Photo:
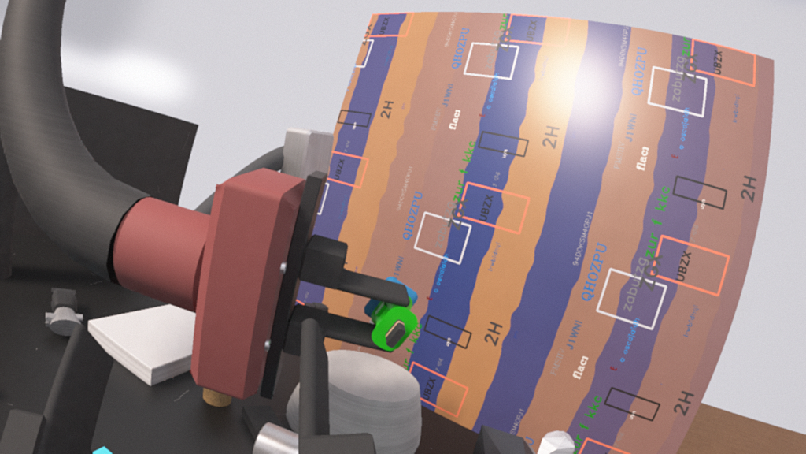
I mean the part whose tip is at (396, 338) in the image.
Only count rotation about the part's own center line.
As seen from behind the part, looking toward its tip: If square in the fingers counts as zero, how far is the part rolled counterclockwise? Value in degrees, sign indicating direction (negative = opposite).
20
